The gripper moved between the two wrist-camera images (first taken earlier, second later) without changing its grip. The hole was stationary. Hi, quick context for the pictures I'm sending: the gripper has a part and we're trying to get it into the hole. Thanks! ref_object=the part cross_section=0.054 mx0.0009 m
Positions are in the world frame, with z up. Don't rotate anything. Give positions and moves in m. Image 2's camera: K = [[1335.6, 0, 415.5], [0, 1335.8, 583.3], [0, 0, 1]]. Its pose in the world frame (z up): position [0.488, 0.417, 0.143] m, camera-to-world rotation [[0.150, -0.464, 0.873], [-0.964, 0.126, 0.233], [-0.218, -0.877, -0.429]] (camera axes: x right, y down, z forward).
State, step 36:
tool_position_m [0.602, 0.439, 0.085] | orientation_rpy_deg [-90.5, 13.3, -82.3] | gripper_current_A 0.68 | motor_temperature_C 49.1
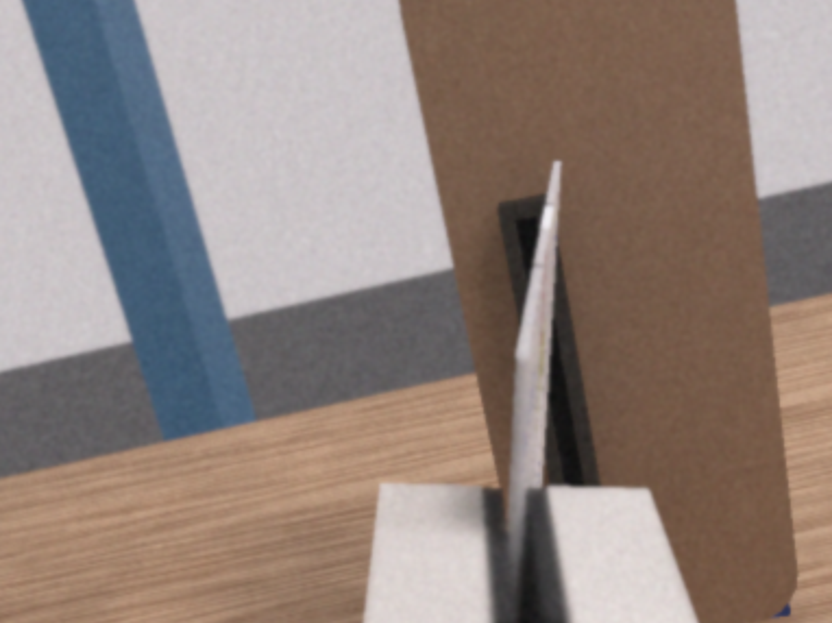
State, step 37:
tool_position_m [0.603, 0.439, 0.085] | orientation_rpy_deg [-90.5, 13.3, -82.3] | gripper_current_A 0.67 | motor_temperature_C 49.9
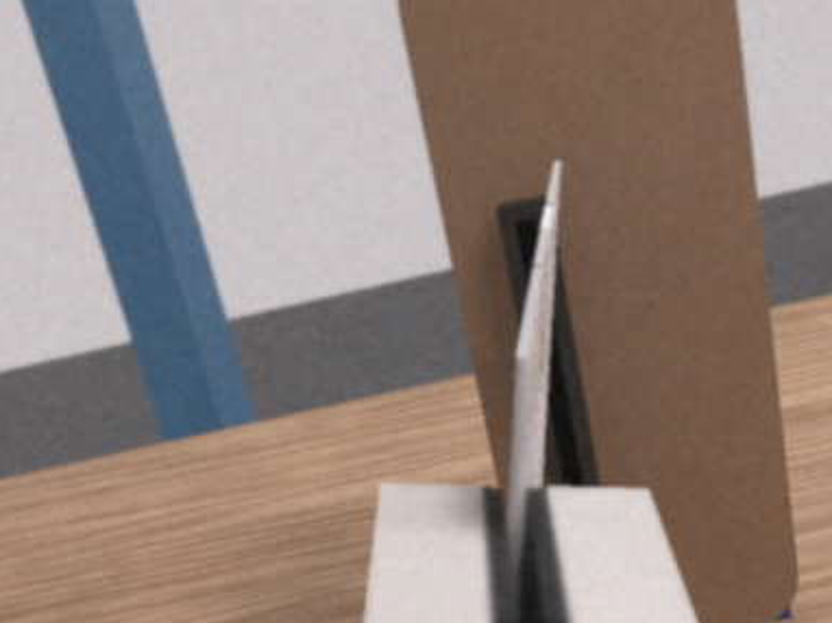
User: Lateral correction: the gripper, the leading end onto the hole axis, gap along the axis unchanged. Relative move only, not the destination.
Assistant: [0.000, 0.000, -0.010]
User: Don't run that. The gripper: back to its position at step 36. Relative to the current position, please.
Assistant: [-0.001, 0.000, 0.000]
